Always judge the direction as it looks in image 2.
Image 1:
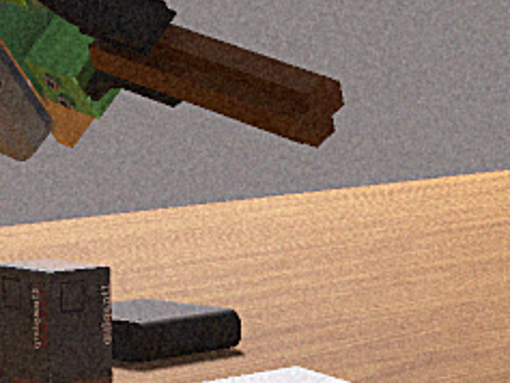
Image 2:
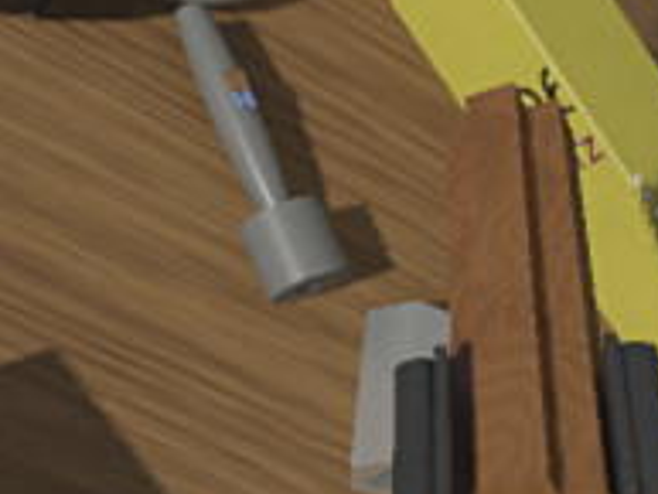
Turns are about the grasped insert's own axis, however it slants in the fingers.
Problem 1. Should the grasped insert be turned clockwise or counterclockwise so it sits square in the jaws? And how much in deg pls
Clockwise, 16°
